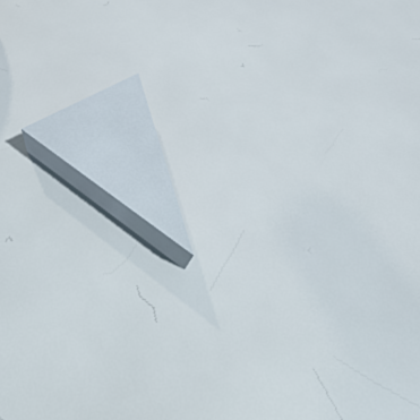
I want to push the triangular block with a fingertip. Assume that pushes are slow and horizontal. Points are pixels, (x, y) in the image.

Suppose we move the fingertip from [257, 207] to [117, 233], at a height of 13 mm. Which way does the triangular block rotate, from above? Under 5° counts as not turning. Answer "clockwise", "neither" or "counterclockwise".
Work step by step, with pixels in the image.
In the image, it goes mostly left.
The center of mass is at [114, 157]. Projected to the push's height, it's at [114, 151].
The push's line passes below the center of mass.
Pushing left, below the center of mass, turns it clockwise.
Answer: clockwise
